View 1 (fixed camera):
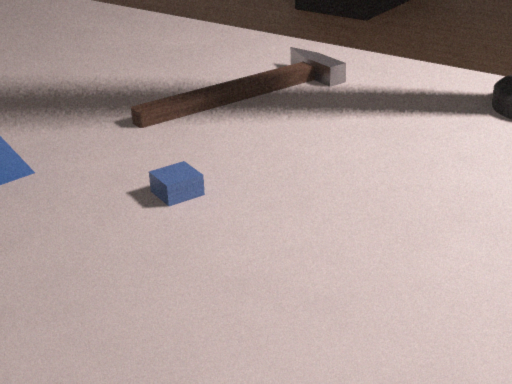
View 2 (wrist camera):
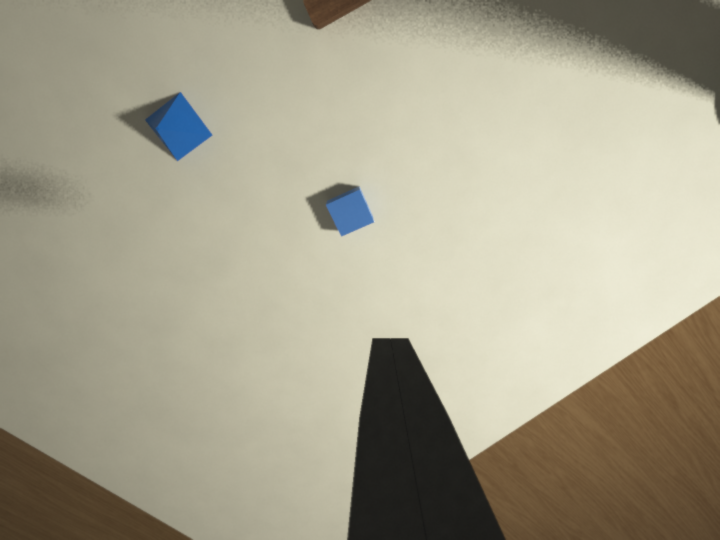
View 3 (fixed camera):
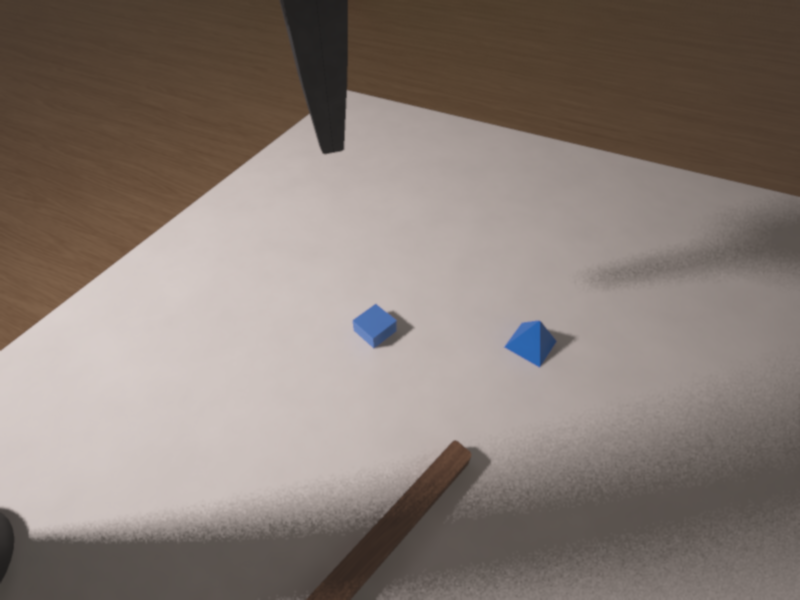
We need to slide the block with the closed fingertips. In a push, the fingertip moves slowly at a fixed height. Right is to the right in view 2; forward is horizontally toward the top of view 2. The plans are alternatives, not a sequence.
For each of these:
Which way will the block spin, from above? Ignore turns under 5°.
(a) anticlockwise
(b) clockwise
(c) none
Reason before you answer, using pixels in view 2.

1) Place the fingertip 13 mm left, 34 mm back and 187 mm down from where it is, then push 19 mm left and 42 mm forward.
Center of mass: (350, 211)
Path: (356, 262) to (335, 217)
Looking along the push, its line passes 14 mm left of the center of mass.
Pushing on the left turns it clockwise.
Answer: b

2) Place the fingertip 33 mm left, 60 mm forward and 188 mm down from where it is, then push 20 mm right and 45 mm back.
Center of mass: (350, 211)
Path: (332, 156) to (356, 209)
Looking along the push, its line passes 5 mm left of the center of mass.
Pushing on the left turns it clockwise.
Answer: b
